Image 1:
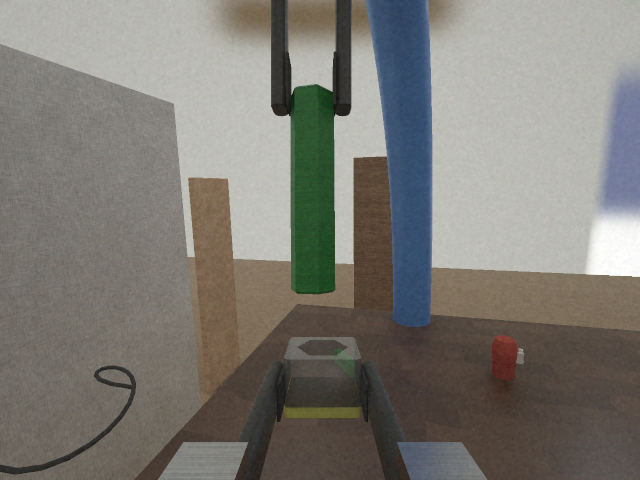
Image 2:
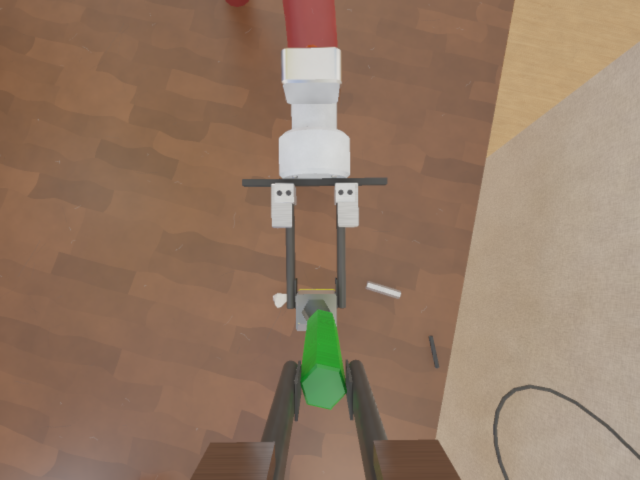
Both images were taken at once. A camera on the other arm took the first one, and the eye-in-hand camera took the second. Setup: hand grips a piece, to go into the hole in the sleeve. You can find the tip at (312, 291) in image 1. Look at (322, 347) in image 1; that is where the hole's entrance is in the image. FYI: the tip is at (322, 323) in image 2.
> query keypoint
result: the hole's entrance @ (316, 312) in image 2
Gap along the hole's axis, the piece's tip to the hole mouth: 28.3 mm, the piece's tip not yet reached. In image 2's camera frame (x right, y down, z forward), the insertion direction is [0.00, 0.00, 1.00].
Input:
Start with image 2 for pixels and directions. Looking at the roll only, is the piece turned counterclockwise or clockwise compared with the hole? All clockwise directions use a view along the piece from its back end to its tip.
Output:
Clockwise

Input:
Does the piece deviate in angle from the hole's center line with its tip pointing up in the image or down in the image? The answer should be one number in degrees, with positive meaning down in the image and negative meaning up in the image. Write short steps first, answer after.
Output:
Tip at (322, 323)
50 mm back along its center line: (322, 346)
If it were straight, that would be at (322, 343)
The difference has a component of 2.9 px down in the image
At about 1.54 px/mm, that's 2.9 / 1.54 = 1.9 mm
Its back end leans asin(1.9 / 50) = 2° that way, so its tip points up in the image
Answer: -2

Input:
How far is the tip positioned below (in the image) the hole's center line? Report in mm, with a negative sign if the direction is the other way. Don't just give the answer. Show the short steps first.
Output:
Tip at (322, 323), hole at (316, 312)
Gap along the axis ≈ 28.3 mm
Pushed straight in, it lands at (322, 314)
Its miss has a component of 2.3 px down in the image
Scale that way ≈ 1.12 px/mm
Offset = 2.3 / 1.12 = 2.1 mm
Answer: 2.1
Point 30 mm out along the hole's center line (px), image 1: (322, 288)
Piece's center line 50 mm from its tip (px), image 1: (312, 195)
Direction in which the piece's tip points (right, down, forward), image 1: [0.01, 1.00, -0.02]
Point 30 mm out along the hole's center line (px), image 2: (315, 321)
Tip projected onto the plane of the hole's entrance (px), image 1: (312, 345)
